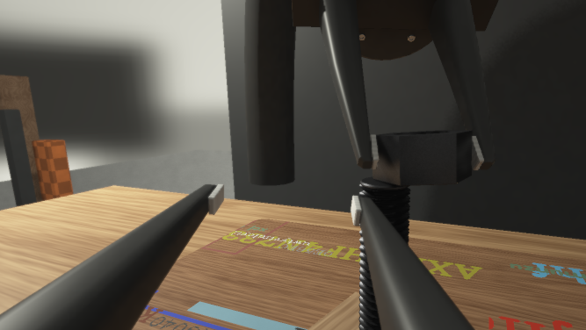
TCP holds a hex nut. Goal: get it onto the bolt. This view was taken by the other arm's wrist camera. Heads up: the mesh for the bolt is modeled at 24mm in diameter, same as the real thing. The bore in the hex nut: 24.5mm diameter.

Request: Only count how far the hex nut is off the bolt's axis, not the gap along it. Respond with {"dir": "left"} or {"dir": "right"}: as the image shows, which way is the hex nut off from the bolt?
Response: {"dir": "right"}
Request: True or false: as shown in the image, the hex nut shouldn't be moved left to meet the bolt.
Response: False
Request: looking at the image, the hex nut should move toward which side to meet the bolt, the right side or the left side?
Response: the left side
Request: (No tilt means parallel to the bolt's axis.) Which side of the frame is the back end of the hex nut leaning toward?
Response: Left
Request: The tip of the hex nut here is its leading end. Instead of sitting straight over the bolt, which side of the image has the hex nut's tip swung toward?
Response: Right
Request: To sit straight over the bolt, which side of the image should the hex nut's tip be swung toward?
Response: Left
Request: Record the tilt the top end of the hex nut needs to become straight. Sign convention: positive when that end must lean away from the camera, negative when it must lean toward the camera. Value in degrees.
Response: -2°
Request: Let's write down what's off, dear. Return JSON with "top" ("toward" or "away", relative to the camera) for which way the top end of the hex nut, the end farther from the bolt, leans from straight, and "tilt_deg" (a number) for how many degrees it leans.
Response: {"top": "away", "tilt_deg": 2}
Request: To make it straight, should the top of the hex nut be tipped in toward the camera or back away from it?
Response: It should be tipped 2 degrees in toward the camera.
